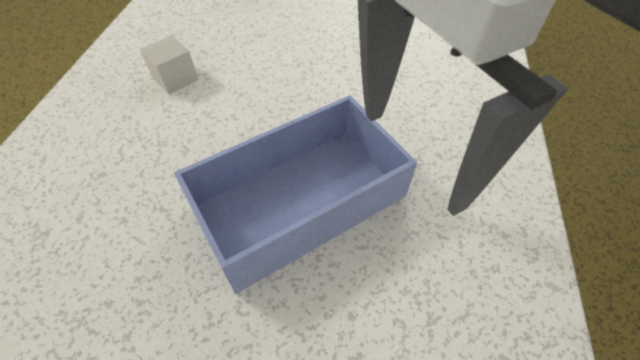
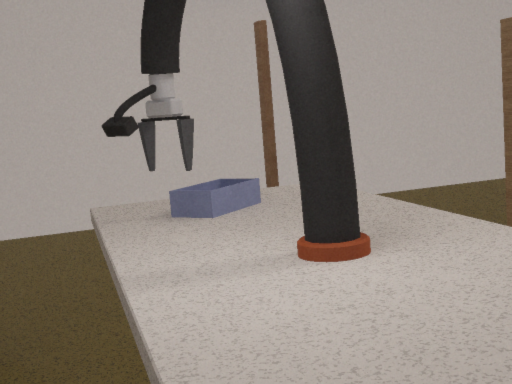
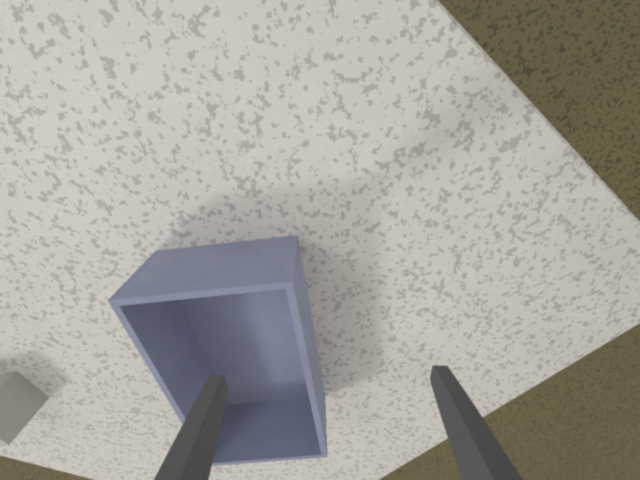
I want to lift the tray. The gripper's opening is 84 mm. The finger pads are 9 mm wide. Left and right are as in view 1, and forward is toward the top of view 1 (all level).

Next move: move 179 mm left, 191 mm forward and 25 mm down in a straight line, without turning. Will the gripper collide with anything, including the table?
No
